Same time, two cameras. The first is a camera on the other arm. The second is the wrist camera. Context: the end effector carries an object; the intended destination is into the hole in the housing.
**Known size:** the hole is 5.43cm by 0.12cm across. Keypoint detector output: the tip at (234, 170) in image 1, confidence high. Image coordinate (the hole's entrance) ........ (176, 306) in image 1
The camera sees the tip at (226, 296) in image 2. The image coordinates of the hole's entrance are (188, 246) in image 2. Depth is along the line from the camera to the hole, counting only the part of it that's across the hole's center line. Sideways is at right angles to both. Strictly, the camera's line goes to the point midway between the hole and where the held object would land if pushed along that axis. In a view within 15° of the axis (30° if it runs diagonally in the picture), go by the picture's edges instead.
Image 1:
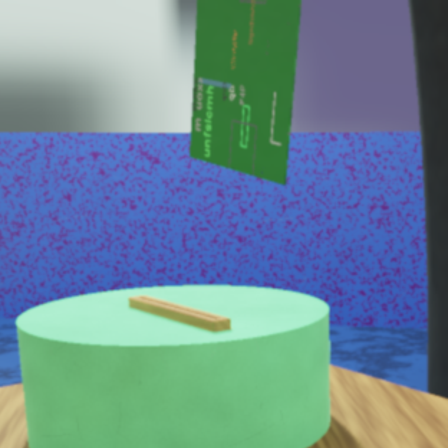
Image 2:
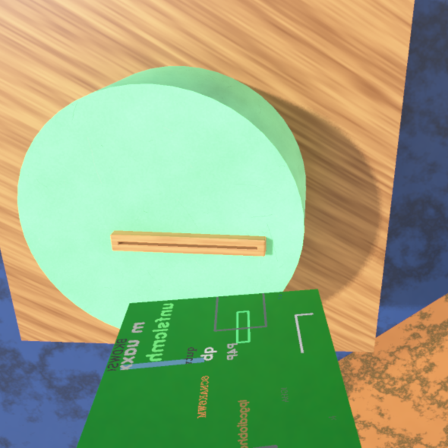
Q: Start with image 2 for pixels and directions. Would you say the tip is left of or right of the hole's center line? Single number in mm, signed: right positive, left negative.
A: +18.0
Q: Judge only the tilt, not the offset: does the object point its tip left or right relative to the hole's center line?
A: Left
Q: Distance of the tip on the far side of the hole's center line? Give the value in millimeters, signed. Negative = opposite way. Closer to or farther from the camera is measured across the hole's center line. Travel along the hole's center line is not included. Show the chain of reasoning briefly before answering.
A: Image 2: tip at (226, 296), hole at (188, 246)
Image 1: tip at (234, 170), hole at (176, 306)
Let g be the gap along the axis, d the offset away from image 2's camera, and s the offset to the right in image 2
s ≈ 18.0 mm
In image 2 it looks 8.7 mm out along the axis: 0.54 g + 0.84 d - 0.07 s = 8.7
In image 1 it looks 44.3 mm out along the axis: 0.98 g - 0.03 d - 0.18 s = 44.3
Solving: g = 47.9 mm, d = -19.0 mm
So: -19.0
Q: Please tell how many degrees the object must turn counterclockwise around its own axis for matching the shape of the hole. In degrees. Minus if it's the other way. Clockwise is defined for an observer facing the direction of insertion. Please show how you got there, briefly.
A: Across its tip, its midline runs from (134, 303) to (313, 290)
Matched to the hole, that would run from (134, 301) to (313, 292)
So it's rolled about 2° counterclockwise
So: -2
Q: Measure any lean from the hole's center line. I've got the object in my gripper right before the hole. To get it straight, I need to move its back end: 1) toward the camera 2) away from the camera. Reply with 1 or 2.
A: 2
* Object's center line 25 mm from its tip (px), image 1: (239, 92)
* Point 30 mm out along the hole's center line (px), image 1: (171, 222)
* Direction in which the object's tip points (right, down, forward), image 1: [-0.12, 0.94, 0.32]
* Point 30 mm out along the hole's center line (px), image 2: (166, 290)
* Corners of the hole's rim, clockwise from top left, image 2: (121, 242), (254, 247), (254, 249), (121, 244)
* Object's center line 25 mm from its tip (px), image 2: (223, 355)
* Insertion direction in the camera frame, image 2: [-0.01, -0.37, 0.93]
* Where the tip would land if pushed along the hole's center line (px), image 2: (247, 222)
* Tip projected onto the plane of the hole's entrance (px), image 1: (239, 312)
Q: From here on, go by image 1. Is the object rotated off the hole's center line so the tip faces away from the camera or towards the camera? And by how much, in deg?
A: 6° away
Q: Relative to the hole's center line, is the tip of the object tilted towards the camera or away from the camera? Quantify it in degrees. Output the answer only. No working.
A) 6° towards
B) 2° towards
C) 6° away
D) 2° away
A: C
